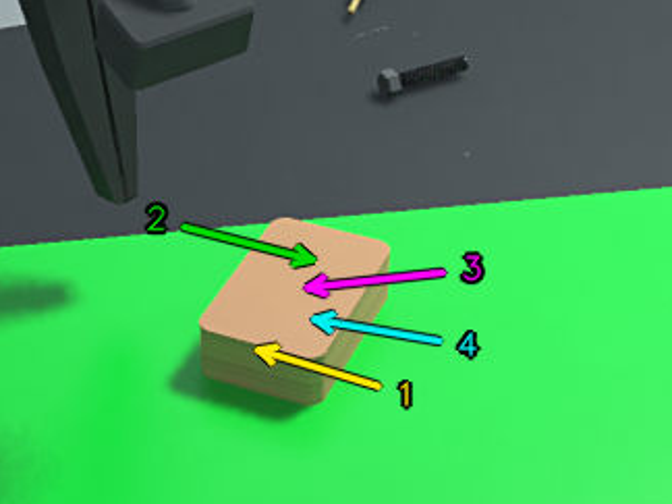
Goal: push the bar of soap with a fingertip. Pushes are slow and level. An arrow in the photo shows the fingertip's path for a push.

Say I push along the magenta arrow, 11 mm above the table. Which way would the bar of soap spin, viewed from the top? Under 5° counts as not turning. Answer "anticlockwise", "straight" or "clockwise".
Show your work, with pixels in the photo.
The push goes from (442, 272) to (308, 287).
In the photo, it goes mostly left.
The center of mass is at (297, 307).
The push's line passes above the center of mass.
Pushing left, above the center of mass, turns it counterclockwise.
Answer: anticlockwise
